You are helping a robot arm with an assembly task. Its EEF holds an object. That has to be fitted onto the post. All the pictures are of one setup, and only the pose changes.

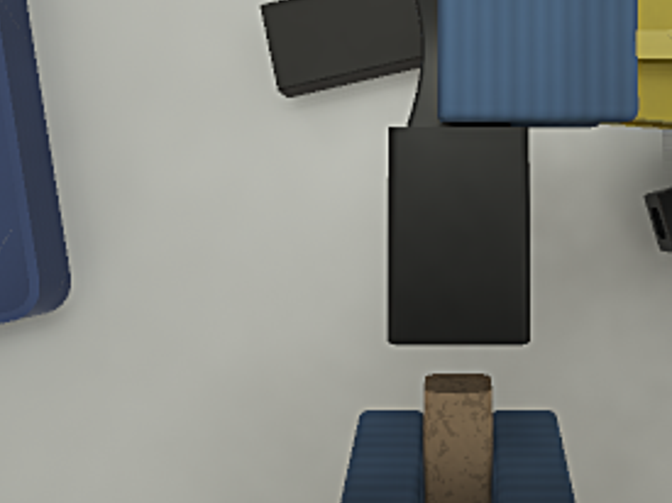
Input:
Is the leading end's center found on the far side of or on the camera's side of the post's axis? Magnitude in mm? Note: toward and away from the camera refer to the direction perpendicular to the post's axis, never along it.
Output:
0.0 mm
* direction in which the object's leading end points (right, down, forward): [0.00, 1.00, -0.04]

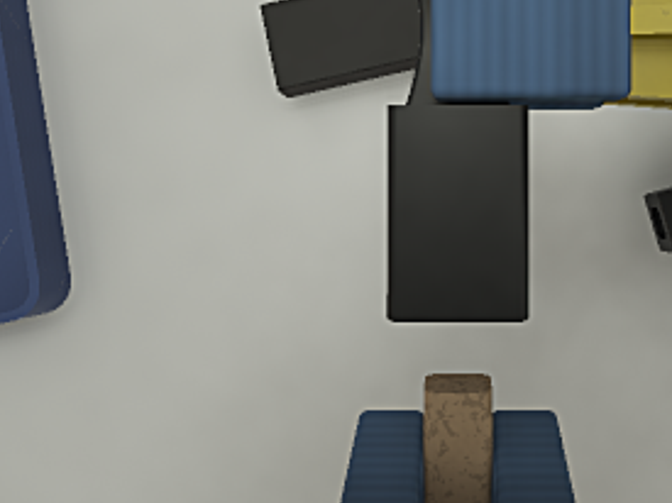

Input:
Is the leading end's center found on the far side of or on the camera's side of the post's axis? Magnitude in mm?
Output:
0.0 mm
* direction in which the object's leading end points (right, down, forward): [0.00, 1.00, -0.04]

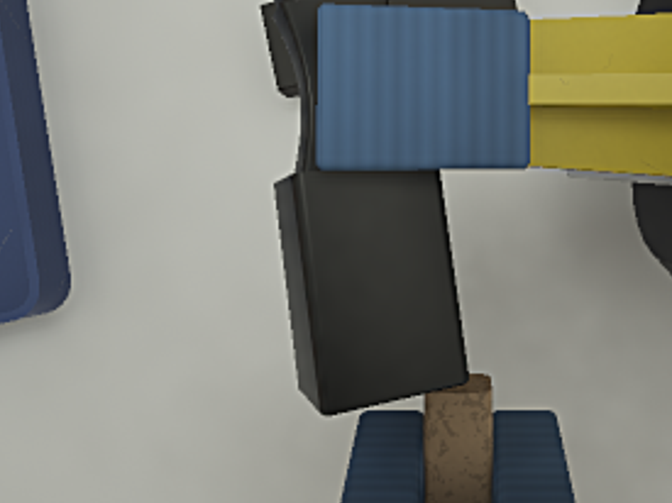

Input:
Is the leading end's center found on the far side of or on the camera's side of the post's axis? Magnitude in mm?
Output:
7.1 mm to the camera's side
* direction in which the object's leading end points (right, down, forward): [0.14, 0.99, -0.09]
